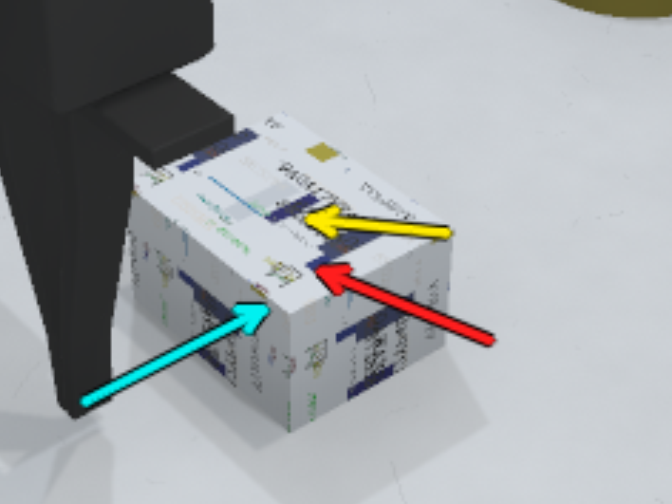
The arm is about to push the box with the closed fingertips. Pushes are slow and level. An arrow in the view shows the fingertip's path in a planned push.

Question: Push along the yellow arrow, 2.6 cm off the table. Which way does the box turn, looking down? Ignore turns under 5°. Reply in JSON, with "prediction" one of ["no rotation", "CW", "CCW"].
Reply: {"prediction": "CCW"}
